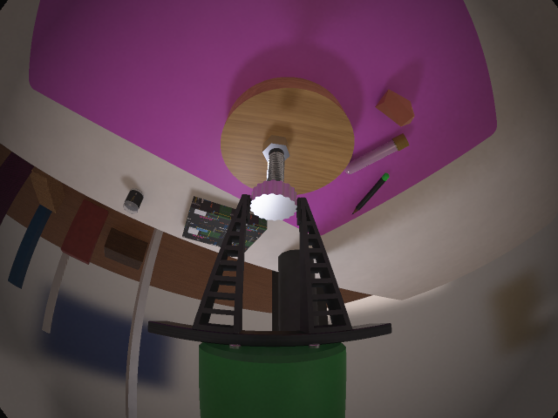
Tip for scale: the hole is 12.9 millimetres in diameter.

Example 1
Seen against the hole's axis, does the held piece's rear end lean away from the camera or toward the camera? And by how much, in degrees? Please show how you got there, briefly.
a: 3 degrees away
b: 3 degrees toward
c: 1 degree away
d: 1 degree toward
Tip at (276, 157)
30 mm back along its center line: (274, 188)
If it were straight, that would be at (277, 186)
The difference has a component of 1.7 px away from the camera
At about 1.05 px/mm, that's 1.7 / 1.05 = 1.6 mm
Its rear end leans asin(1.6 / 30) = 3° that way, so its tip points toward the camera
=> a

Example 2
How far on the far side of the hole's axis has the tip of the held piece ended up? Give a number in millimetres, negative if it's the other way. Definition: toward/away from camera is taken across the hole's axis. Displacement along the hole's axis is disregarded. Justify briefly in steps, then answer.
Tip at (276, 157), hole at (276, 154)
Gap along the axis ≈ 16.5 mm
Pushed straight in, it lands at (276, 144)
Its miss has a component of 9.3 px toward the camera
Scale that way ≈ 0.97 px/mm
Offset = 9.3 / 0.97 = 9.6 mm
=> -9.6
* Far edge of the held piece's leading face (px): (276, 163)
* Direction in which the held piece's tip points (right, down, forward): [0.04, -0.83, 0.56]
